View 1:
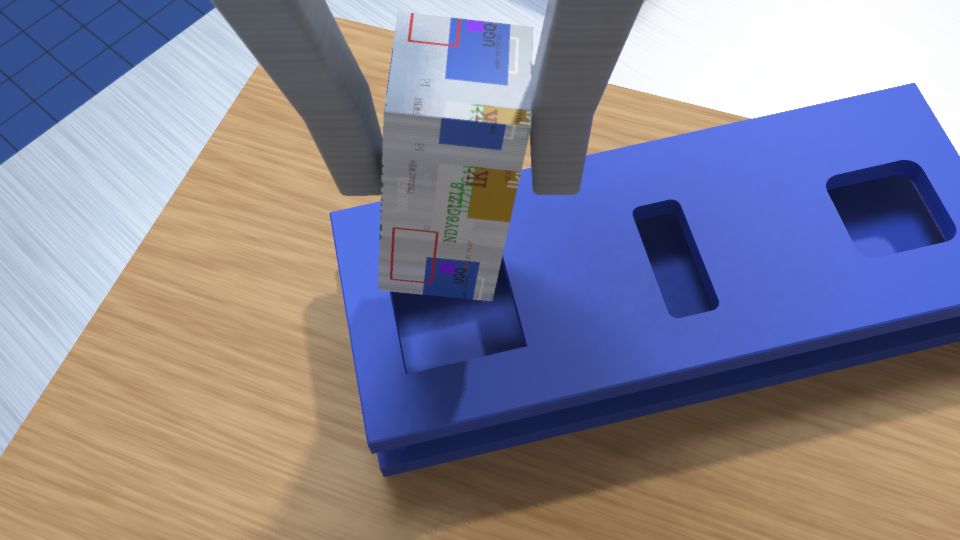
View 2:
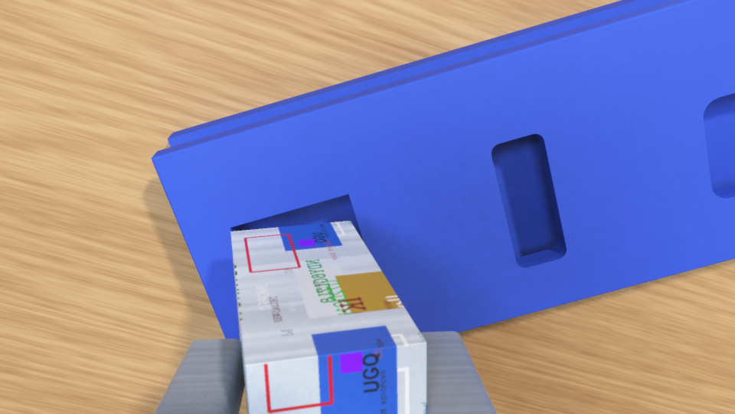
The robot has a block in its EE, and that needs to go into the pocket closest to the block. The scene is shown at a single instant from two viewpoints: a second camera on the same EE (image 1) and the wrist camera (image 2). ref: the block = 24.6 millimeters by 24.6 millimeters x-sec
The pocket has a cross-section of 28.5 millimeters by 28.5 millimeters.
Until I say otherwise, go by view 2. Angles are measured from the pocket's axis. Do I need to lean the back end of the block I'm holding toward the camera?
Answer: No.
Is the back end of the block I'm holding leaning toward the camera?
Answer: Yes.
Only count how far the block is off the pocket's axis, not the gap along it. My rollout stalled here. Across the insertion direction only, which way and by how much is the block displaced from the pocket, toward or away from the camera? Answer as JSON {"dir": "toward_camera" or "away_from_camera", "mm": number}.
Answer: {"dir": "toward_camera", "mm": 4.5}
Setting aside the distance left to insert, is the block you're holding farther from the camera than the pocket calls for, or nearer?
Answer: Nearer
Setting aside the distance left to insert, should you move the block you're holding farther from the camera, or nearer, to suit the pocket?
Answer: Farther
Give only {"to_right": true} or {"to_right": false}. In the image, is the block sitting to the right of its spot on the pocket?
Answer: {"to_right": false}
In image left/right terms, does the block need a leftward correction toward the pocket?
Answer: No
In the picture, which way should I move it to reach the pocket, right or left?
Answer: right
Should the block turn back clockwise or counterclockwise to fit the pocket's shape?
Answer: counterclockwise
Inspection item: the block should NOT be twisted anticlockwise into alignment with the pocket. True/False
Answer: False
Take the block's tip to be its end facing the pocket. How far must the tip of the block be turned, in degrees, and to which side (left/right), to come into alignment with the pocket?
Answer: 10 degrees, right
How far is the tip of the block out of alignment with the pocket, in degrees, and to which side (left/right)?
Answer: 10 degrees, left
